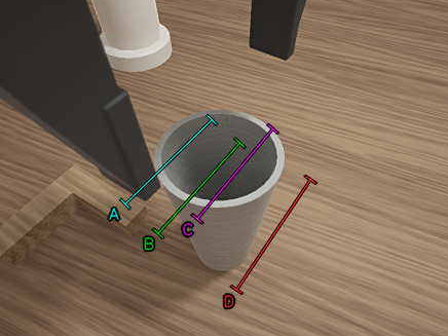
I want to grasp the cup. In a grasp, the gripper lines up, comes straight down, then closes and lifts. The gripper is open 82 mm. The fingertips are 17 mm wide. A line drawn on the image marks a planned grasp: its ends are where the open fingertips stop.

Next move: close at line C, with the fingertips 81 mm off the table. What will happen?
A finger hits the cup on the way in.
